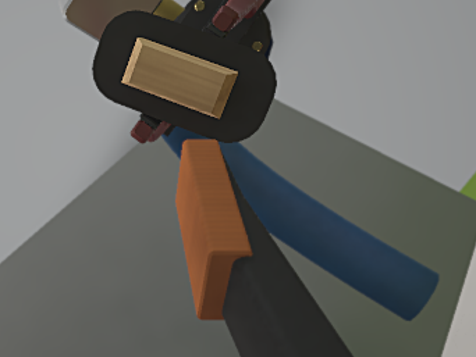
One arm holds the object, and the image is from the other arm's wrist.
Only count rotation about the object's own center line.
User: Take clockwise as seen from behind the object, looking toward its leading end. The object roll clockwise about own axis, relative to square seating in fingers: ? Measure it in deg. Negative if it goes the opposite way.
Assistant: 16

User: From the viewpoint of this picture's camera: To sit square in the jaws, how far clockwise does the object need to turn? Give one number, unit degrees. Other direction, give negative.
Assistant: 16
